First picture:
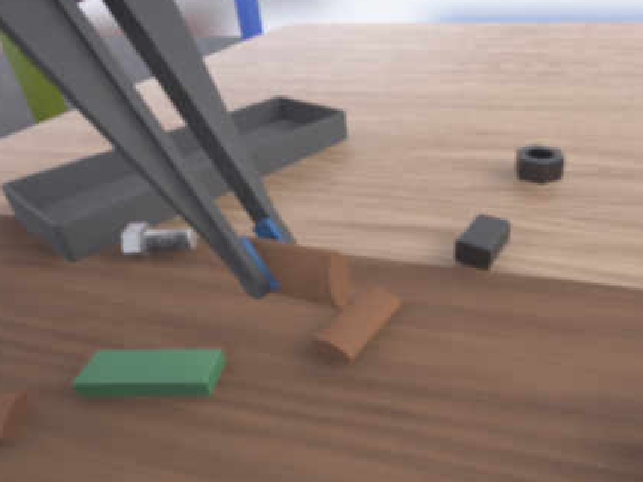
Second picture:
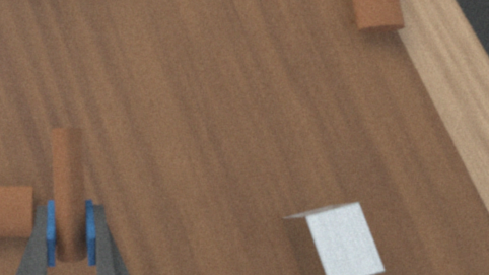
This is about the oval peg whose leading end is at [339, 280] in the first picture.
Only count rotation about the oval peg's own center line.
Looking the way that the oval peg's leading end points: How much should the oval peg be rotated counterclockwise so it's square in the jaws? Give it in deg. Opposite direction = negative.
-5
